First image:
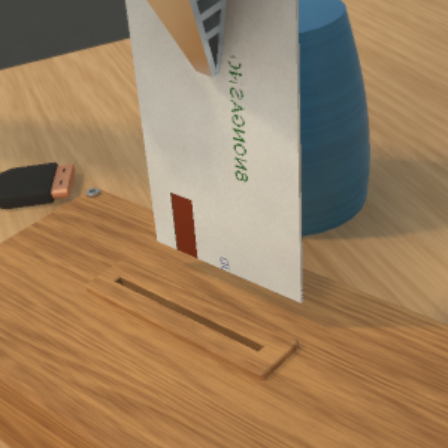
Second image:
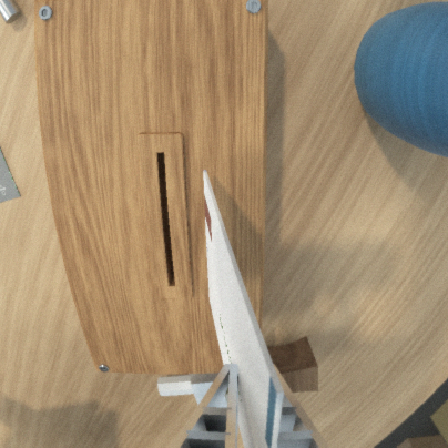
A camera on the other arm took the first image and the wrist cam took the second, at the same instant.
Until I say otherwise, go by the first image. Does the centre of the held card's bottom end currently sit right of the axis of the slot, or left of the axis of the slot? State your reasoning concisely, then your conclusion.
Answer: Tip at (225, 269), slot at (184, 310)
Gap along the axis ≈ 5.9 mm
Pushed straight in, it lands at (227, 286)
Its miss has a component of 47.2 px right
Scale that way ≈ 3.56 px/mm
Offset = 47.2 / 3.56 = 13.3 mm
Answer: right
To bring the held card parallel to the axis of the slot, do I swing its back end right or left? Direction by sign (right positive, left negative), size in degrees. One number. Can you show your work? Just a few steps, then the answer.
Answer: Tip at (225, 269)
50 mm back along its center line: (211, 99)
If it were straight, that would be at (198, 105)
The difference has a component of 13.9 px right
At about 4.08 px/mm, that's 13.9 / 4.08 = 3.4 mm
Its back end leans asin(3.4 / 50) = 4° that way, so its tip points left
Answer: -4
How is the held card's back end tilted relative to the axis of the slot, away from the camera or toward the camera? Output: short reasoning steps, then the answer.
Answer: Tip at (225, 269)
50 mm back along its center line: (211, 99)
If it were straight, that would be at (198, 105)
The difference has a component of 4.1 px away from the camera
At about 1.67 px/mm, that's 4.1 / 1.67 = 2.5 mm
Its back end leans asin(2.5 / 50) = 3° that way, so its tip points toward the camera
Answer: away
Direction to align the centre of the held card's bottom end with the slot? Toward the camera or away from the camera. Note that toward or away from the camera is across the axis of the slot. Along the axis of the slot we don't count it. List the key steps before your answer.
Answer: The first image: tip at (225, 269), slot at (184, 310)
The second image: tip at (207, 240), slot at (166, 226)
Let g be the gap along the axis, d the offset away from the first image's camera, and s the offset to the right in the first image
s ≈ 13.3 mm
In the first image it looks 8.8 mm out along the axis: 0.79 g + 0.62 d - 0.02 s = 8.8
In the second image it looks 2.8 mm out along the axis: 0.48 g - 0.77 d + 0.42 s = 2.8
Solving: g = 5.8 mm, d = 7.2 mm
Answer: toward
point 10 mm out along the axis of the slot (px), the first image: (178, 281)
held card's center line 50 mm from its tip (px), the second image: (232, 342)
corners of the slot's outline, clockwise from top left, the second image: (157, 153), (164, 153), (175, 286), (169, 286)
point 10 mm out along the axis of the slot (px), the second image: (163, 239)
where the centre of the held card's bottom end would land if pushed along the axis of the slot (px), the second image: (206, 232)
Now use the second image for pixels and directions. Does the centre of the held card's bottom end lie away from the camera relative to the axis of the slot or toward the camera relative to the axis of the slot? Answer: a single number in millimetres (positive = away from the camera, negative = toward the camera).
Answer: 1.7
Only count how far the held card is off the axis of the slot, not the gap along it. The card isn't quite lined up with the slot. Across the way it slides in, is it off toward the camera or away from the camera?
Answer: away
